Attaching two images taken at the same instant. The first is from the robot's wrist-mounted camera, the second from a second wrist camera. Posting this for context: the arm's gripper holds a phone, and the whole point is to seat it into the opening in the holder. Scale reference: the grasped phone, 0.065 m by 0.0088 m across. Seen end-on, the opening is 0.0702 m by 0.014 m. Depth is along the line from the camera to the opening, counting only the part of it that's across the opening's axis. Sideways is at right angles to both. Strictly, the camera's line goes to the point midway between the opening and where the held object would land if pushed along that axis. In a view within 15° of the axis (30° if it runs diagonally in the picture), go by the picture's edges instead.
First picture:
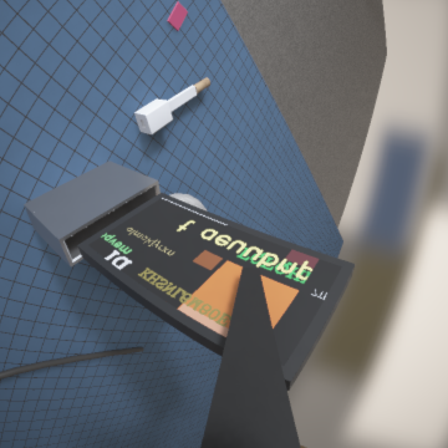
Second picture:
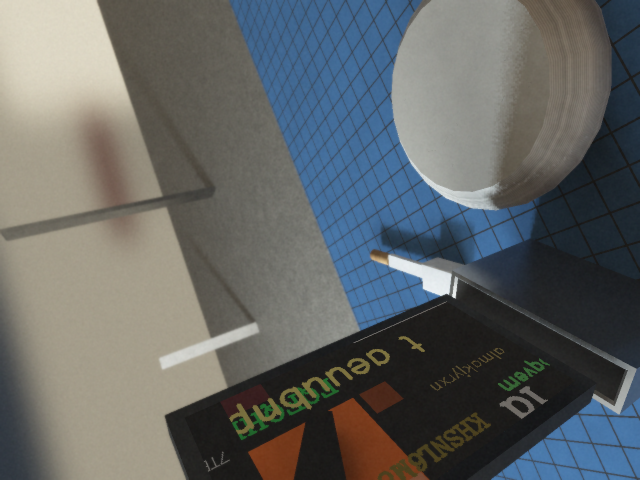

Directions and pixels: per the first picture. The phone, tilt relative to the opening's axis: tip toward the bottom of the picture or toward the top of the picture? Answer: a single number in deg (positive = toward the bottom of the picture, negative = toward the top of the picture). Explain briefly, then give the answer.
Tip at (123, 222)
50 mm back along its center line: (186, 258)
If it were straight, that would be at (186, 257)
The difference has a component of 0.5 px toward the bottom of the picture
At about 2.0 px/mm, that's 0.5 / 2.0 = 0.2 mm
Its tail end leans asin(0.2 / 50) = 0° that way
Final answer: 0
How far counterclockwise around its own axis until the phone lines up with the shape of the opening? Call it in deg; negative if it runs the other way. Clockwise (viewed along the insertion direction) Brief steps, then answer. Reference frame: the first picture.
Across its tip, its midline runs from (79, 251) to (162, 198)
Matched to the opening, that would run from (79, 251) to (162, 198)
So it's rolled about 0°
Final answer: 0
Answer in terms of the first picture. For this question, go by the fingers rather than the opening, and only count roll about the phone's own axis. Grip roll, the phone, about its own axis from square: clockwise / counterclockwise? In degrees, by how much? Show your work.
Across its tip, its midline runs from (79, 251) to (162, 198)
Square in the fingers, that would run from (79, 251) to (162, 198)
So it's rolled about 0°
Final answer: 0 degrees
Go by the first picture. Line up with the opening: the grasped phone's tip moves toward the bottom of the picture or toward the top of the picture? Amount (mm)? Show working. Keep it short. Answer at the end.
Tip at (123, 222), opening at (116, 221)
Gap along the axis ≈ 7.2 mm
Pushed straight in, it lands at (116, 218)
Its miss has a component of 2.7 px toward the top of the picture
Scale that way ≈ 1.63 px/mm
Offset = 2.7 / 1.63 = 1.7 mm
Final answer: Down, 1.7 mm
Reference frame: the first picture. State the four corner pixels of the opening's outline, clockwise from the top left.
(65, 241), (155, 186), (159, 204), (73, 260)
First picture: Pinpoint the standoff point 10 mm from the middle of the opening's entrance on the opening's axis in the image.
(126, 227)
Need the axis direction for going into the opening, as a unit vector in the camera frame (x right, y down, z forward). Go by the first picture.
[-0.85, -0.20, 0.50]
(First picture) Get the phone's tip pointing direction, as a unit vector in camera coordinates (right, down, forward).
[-0.85, -0.20, 0.49]
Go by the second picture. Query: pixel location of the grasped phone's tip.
(509, 340)
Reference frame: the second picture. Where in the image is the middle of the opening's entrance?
(523, 332)
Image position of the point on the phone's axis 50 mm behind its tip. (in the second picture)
(413, 393)
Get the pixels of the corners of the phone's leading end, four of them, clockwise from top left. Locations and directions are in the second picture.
(446, 293), (597, 382), (590, 402), (444, 309)
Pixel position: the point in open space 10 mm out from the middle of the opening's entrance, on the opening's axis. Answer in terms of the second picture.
(507, 341)
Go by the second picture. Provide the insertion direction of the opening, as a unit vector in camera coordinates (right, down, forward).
[0.85, -0.25, 0.47]
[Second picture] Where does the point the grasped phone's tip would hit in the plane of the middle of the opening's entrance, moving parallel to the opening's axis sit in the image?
(520, 333)
